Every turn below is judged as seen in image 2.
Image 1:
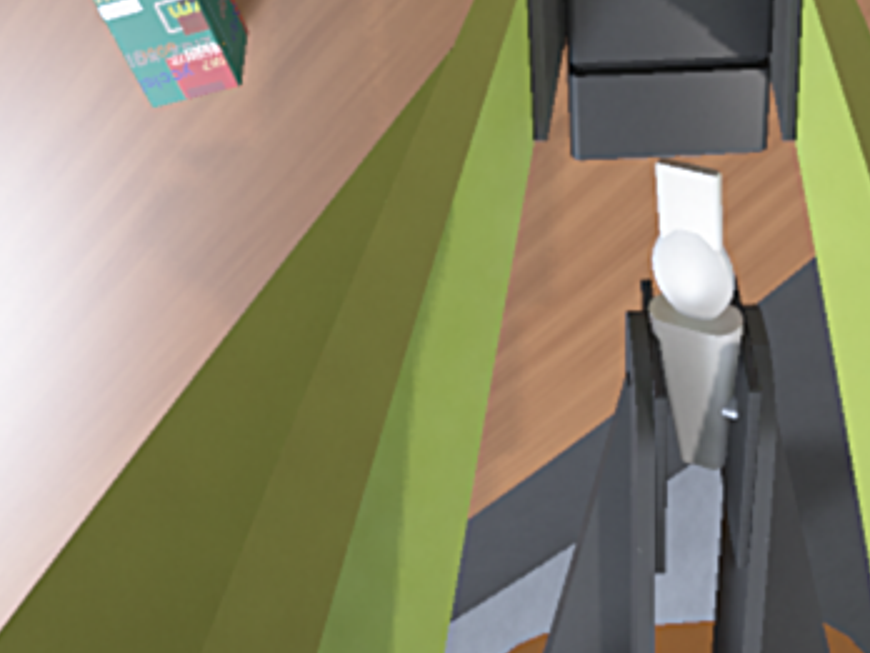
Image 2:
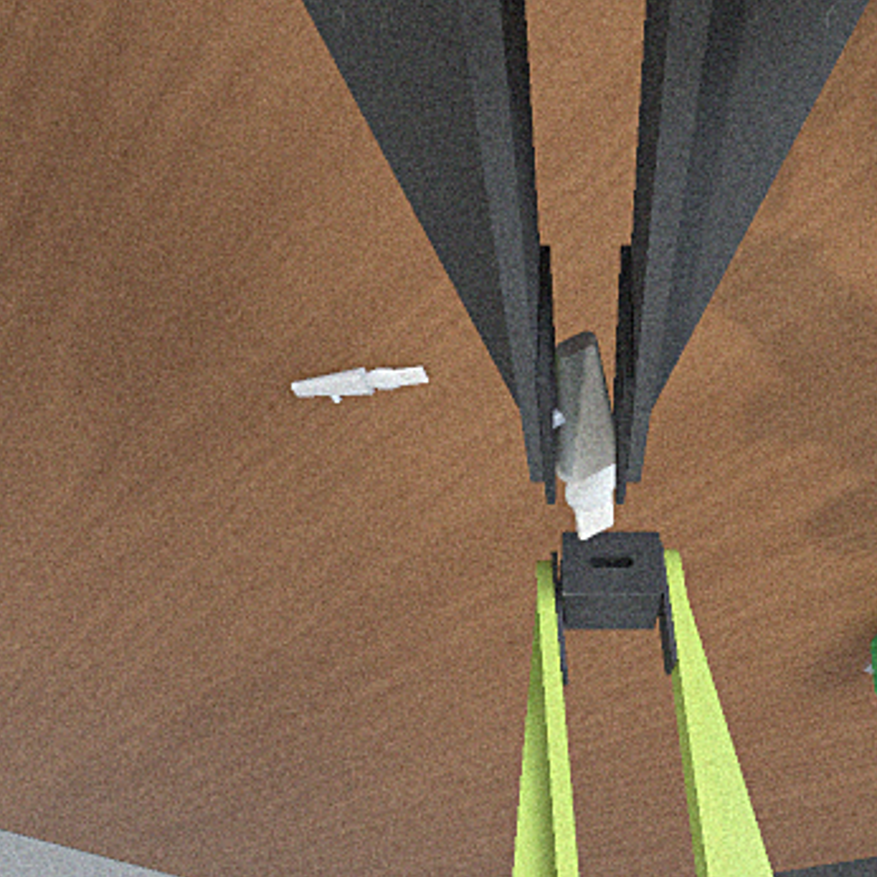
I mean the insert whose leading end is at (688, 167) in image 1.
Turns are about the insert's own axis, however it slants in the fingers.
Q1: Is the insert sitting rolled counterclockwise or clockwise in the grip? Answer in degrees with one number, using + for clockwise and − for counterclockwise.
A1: -29
